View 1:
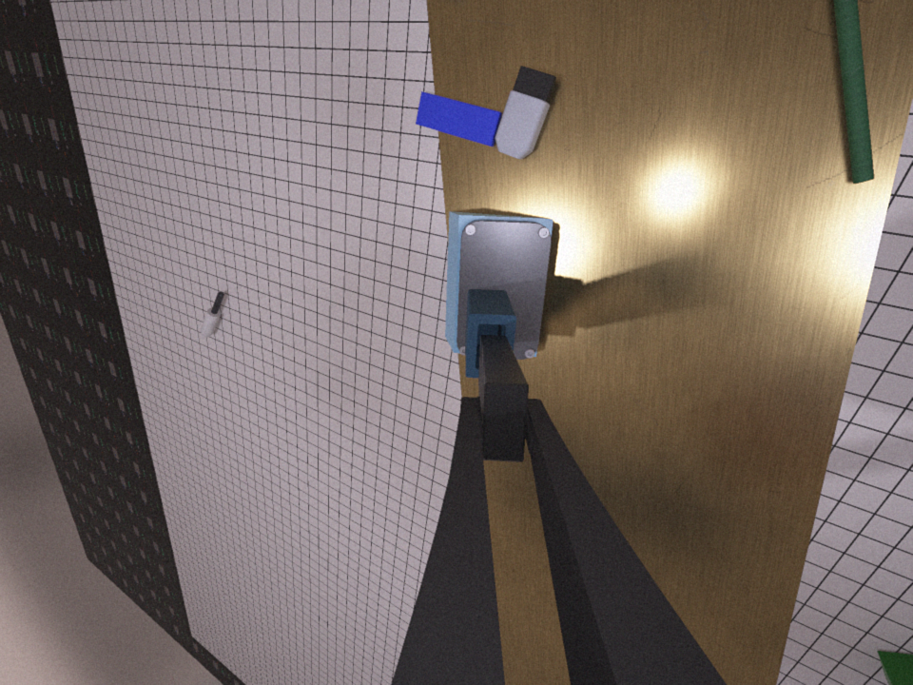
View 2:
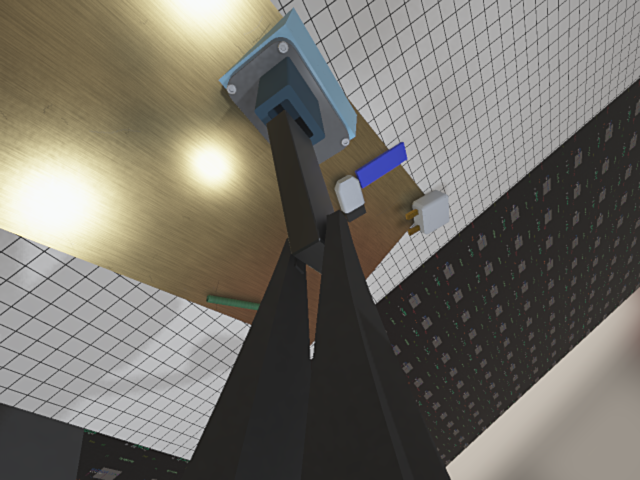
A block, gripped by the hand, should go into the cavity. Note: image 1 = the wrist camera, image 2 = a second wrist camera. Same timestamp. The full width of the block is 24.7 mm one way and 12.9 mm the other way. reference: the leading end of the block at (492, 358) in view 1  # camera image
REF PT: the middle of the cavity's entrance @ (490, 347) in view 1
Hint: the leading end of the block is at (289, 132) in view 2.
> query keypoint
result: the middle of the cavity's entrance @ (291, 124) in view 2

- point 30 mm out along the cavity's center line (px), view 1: (494, 372)
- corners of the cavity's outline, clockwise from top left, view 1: (478, 323), (505, 324), (501, 370), (475, 369)
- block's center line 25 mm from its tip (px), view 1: (494, 371)
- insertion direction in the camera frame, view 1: [0.03, -0.37, 0.93]
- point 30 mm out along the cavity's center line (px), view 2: (292, 150)
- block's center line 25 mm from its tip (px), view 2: (296, 160)
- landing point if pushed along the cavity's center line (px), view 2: (289, 122)
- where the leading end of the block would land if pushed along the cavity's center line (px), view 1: (490, 350)
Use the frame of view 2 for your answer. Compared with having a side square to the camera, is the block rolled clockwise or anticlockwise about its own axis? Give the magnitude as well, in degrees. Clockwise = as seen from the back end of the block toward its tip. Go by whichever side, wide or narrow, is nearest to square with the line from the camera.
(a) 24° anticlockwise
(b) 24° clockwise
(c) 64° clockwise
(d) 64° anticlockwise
a
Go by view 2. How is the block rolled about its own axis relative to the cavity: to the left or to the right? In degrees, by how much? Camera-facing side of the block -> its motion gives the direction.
1° left
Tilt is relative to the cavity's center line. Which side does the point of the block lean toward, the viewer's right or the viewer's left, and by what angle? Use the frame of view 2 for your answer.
The viewer's left, 8°
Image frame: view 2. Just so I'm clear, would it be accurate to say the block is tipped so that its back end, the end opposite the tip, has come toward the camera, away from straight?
No
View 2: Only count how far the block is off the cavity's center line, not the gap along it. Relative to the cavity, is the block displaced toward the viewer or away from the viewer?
Toward the viewer
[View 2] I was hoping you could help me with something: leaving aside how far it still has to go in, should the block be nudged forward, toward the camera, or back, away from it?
back
